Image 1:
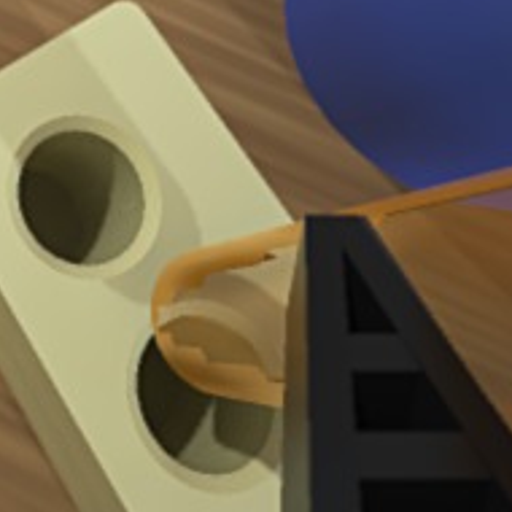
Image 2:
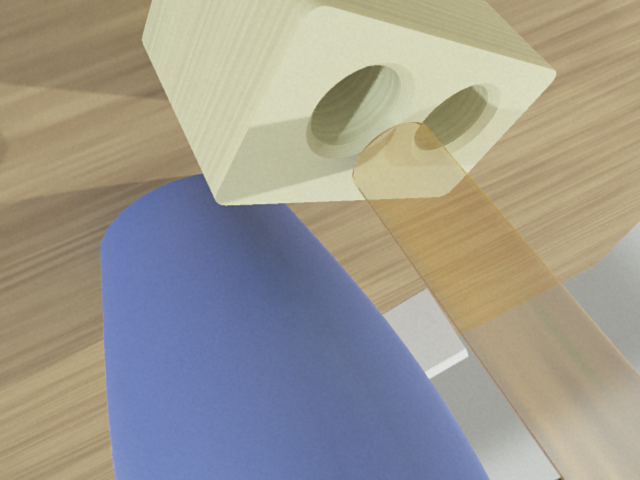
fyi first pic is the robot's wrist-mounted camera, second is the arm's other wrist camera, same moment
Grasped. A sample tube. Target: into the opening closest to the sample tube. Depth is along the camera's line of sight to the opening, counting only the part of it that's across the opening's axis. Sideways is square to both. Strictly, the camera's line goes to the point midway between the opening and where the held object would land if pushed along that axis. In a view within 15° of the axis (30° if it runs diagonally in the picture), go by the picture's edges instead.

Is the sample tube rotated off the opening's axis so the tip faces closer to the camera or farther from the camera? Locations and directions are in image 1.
farther

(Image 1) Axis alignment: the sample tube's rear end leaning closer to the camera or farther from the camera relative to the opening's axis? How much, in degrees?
closer, 2°

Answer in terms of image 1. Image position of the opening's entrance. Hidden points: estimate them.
(209, 393)

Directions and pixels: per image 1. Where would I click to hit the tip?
(215, 319)

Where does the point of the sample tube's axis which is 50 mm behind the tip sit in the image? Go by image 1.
(374, 314)

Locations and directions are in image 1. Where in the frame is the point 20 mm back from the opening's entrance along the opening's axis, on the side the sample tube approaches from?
(264, 402)

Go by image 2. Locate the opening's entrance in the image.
(361, 114)

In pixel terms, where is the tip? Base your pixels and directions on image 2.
(389, 154)

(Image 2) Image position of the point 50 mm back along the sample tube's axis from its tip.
(548, 360)

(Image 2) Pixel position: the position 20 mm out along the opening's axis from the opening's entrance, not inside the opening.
(413, 189)

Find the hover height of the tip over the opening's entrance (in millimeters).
5.6 mm

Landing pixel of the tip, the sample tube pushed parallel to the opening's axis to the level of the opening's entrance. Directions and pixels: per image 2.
(376, 135)

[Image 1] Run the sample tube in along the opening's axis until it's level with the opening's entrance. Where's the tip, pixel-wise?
(202, 319)
